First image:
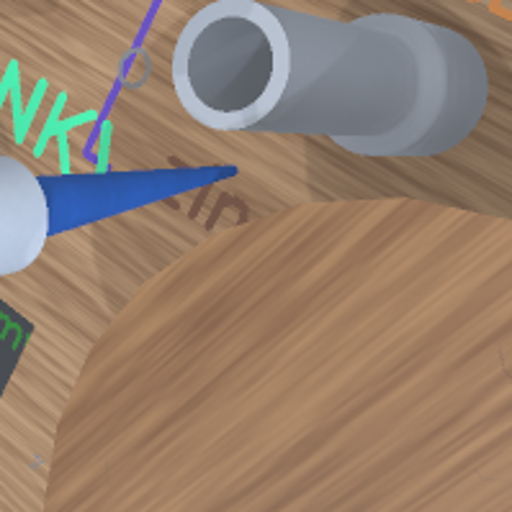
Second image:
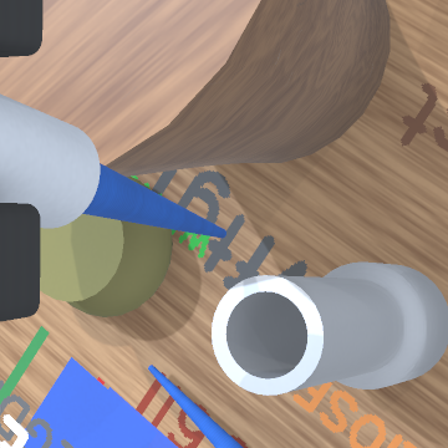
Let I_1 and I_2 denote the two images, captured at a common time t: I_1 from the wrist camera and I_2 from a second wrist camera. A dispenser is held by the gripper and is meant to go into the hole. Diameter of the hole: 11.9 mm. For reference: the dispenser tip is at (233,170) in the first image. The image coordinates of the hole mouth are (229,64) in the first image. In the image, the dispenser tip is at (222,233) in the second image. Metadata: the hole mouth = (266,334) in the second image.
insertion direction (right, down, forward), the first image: [0.60, -0.07, 0.79]
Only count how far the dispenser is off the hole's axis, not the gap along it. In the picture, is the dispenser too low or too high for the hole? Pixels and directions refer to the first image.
It's too low in the picture.
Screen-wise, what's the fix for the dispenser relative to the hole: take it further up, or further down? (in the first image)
Take it further up on the screen.
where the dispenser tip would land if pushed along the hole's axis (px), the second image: (243,235)
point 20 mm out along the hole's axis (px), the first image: (145,52)
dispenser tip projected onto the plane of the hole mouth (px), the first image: (262,170)
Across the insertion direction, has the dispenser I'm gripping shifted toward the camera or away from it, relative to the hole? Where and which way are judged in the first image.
It has shifted toward the camera.
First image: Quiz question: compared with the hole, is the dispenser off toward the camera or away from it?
Toward it
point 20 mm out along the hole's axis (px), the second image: (209,340)
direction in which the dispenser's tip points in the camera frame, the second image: [0.45, 0.19, 0.87]
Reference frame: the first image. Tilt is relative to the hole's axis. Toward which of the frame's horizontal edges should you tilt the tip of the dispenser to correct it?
Toward the bottom edge
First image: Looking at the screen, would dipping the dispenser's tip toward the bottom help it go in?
Yes
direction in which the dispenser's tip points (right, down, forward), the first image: [0.60, -0.16, 0.78]
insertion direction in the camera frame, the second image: [0.46, 0.11, 0.88]
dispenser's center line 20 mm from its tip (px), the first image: (145,187)
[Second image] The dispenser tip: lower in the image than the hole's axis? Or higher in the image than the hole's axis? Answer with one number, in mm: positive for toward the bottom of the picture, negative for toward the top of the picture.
-13.7
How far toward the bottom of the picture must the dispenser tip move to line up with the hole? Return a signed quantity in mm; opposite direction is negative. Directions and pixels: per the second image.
13.7
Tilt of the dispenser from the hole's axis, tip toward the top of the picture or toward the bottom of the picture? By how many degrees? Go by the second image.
down, 5 degrees
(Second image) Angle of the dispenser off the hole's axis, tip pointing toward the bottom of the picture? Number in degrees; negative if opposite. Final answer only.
5
